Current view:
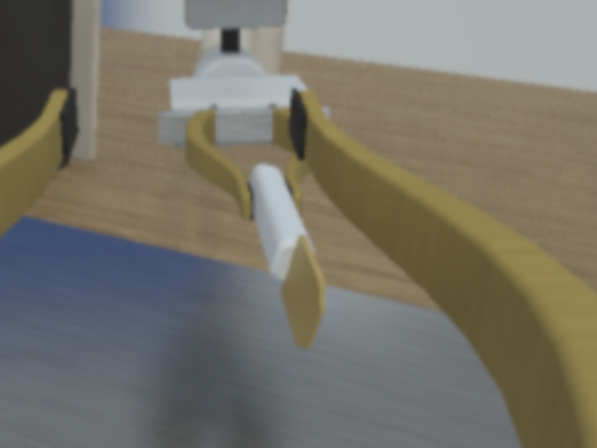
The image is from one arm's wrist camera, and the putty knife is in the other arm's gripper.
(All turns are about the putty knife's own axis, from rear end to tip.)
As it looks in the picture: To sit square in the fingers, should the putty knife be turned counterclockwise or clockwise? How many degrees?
16° counterclockwise
